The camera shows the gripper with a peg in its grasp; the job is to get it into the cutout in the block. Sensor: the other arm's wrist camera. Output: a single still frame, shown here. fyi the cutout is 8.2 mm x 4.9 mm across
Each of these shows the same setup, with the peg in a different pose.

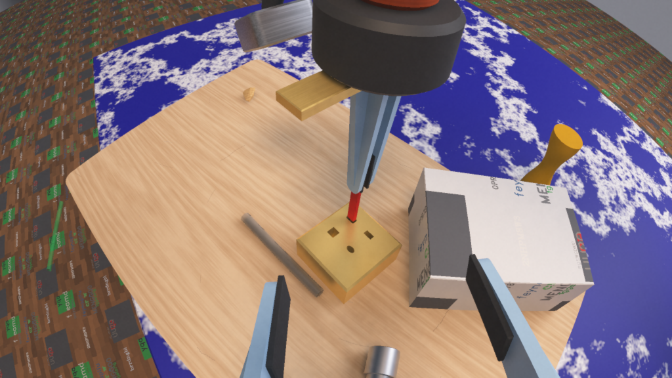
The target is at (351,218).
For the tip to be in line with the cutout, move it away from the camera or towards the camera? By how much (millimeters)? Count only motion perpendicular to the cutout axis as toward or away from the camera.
0 mm
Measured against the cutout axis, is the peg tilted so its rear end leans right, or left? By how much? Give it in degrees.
0 degrees
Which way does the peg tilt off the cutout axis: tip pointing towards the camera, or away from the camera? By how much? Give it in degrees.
0 degrees
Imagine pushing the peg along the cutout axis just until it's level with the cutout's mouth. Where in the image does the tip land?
(351,218)
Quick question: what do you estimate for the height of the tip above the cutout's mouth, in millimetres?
2

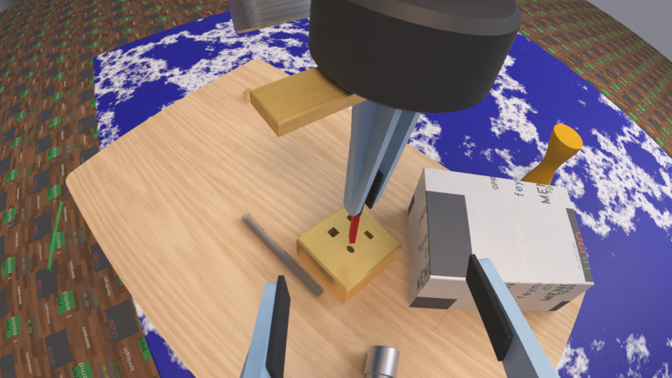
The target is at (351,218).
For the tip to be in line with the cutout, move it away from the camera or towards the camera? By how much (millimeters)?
34 mm away
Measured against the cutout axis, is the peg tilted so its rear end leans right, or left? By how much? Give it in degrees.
0 degrees
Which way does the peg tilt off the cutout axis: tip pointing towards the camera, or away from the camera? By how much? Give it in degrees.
0 degrees
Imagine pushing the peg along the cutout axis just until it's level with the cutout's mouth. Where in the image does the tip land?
(348,256)
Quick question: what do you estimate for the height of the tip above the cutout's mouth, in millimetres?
26
